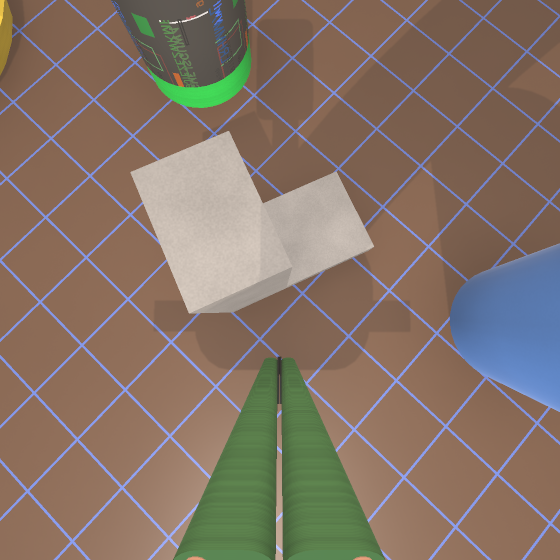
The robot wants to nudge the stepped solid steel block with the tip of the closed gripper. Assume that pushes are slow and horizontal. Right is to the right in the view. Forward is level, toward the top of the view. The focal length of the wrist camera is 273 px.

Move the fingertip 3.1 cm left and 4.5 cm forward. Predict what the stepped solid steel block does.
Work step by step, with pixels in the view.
The push goes from (279, 369) to (219, 280).
In the view, it goes mostly up.
The center of mass is at (248, 243). Projected to the push's height, it's at (253, 254).
The push's line passes left of the center of mass.
Pushing up, left of the center of mass, turns it clockwise.
Answer: It slides, and turns clockwise by about 30° (seen from above).
